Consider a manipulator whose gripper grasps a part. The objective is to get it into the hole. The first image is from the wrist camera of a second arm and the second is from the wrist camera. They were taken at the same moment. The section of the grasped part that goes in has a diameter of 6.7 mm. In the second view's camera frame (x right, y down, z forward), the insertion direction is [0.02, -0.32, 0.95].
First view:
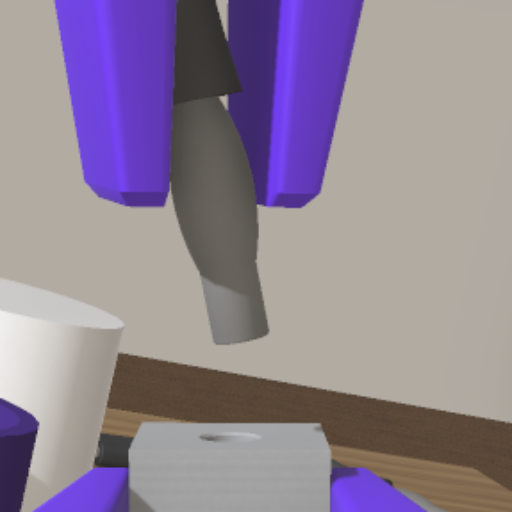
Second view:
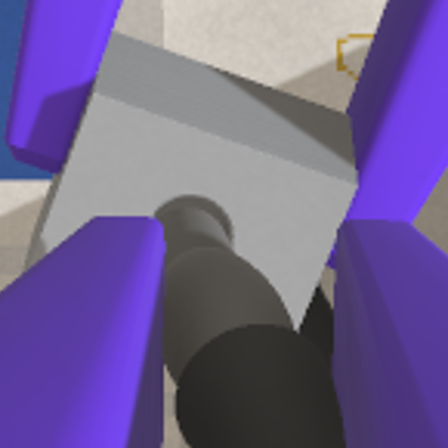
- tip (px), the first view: [241, 338]
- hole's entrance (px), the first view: [230, 437]
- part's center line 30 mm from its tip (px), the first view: [191, 81]
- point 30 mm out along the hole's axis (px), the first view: [230, 188]
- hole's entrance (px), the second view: [188, 236]
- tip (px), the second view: [183, 246]
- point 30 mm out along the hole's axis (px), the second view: [176, 390]
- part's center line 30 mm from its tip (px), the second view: [261, 412]
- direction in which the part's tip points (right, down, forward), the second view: [-0.19, -0.32, 0.93]
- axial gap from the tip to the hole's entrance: 12.4 mm
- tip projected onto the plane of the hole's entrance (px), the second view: [188, 191]
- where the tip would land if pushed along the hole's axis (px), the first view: [241, 442]
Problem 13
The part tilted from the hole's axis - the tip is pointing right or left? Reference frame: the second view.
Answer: left
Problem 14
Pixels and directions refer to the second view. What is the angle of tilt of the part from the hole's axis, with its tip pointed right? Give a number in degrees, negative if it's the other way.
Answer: -12
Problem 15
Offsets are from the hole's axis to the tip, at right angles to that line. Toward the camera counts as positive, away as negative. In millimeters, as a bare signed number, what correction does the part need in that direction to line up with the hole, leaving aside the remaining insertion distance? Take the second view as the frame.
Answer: -4.0
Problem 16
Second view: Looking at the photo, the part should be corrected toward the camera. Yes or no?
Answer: No
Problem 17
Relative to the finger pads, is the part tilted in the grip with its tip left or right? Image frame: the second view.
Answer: left
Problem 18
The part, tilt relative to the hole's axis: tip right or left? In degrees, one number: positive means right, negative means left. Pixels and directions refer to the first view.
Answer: +11
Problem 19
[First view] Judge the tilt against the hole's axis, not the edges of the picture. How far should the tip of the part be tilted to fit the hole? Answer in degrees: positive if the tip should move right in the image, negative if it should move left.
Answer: -11°
